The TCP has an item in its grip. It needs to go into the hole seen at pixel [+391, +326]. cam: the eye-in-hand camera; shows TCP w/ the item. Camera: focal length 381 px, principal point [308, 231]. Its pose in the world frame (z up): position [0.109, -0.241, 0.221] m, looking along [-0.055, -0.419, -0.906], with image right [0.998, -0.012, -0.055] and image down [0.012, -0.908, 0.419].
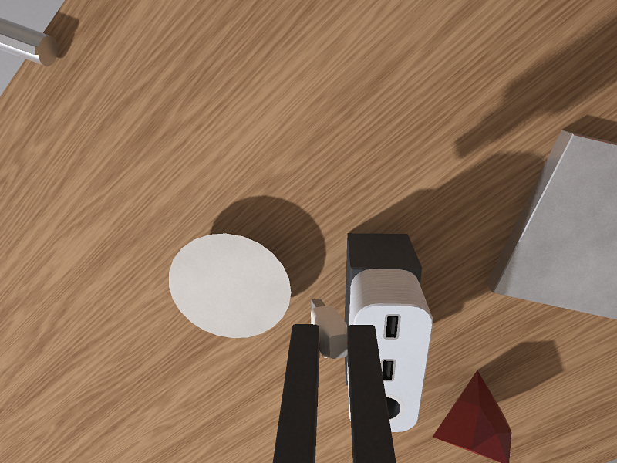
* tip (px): [316, 311]
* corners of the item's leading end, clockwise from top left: [310, 299], [320, 298], [321, 323], [312, 324]
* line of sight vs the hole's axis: 39.5°
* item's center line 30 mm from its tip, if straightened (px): [313, 359]
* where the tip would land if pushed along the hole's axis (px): [316, 306]
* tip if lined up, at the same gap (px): [393, 331]
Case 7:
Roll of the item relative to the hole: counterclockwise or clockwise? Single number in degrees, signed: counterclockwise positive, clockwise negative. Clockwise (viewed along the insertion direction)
1.1
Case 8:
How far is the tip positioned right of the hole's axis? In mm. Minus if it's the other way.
-33.7
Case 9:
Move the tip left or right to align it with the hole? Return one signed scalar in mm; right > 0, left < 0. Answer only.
33.7
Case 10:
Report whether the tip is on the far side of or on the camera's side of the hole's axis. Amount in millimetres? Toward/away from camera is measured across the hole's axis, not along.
camera's side, 14.2 mm
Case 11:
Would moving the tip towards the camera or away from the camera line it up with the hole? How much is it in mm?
away, 14.2 mm
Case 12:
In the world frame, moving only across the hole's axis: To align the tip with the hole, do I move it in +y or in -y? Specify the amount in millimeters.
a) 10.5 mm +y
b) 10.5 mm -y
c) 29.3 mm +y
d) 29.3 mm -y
b
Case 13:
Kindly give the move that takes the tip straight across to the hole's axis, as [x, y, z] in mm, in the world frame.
[35.1, -10.5, 0.0]
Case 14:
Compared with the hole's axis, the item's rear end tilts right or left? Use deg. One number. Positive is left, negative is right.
-17.0
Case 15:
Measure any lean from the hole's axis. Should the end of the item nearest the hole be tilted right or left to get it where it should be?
right
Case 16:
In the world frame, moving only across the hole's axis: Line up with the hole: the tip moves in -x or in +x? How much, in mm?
+x, 35.1 mm
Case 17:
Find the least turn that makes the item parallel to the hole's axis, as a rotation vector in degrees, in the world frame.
[15, -16, 0]
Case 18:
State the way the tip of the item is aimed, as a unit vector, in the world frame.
[-0.27, -0.25, -0.93]
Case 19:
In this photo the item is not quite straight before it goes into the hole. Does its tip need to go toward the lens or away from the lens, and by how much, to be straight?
Toward the lens, 13.2°
